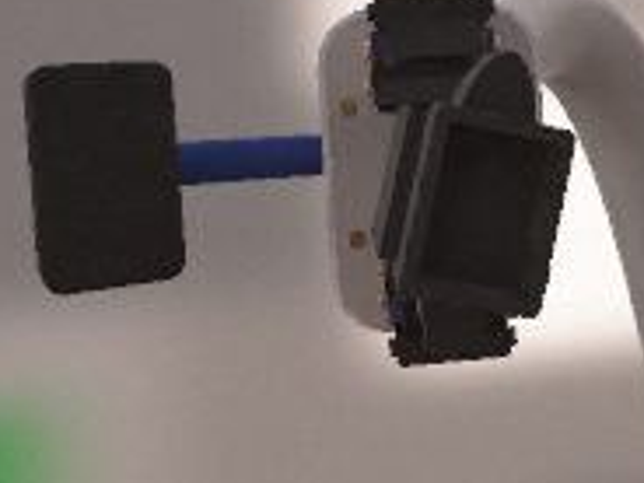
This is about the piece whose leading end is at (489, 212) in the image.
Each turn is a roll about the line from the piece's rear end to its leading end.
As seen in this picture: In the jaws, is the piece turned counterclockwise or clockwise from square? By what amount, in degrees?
clockwise, 16°
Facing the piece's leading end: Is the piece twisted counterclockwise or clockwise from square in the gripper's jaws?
clockwise
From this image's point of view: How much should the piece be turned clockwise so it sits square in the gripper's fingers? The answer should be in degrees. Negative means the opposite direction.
-16
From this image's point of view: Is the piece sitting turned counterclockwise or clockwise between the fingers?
clockwise
